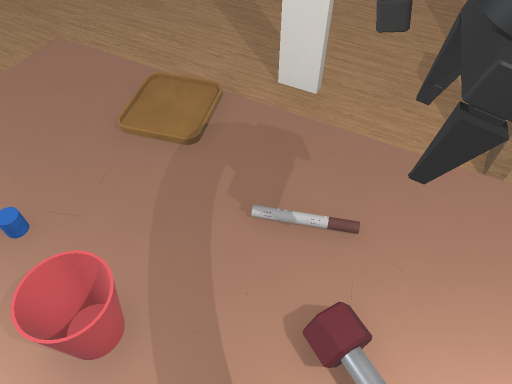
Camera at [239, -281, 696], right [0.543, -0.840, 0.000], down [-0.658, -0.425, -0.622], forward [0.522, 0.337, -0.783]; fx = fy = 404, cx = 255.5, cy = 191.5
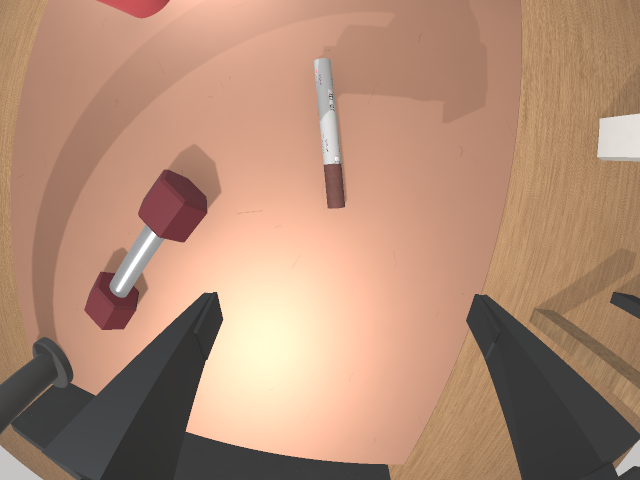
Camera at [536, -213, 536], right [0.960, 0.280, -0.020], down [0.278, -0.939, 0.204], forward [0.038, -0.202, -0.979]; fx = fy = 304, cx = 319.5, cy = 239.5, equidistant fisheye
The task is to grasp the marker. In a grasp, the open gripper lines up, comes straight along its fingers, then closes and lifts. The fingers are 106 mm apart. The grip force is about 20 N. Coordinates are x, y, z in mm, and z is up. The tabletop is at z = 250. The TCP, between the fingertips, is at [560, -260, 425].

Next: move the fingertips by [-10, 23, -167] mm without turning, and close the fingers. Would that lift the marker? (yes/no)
yes
